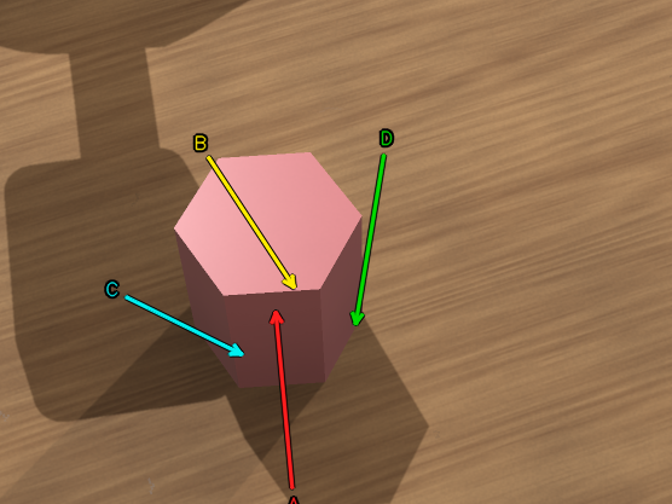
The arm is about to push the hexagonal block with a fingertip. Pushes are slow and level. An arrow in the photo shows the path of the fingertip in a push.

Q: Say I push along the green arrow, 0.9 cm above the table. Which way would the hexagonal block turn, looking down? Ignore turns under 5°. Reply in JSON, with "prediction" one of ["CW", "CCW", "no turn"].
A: {"prediction": "CW"}
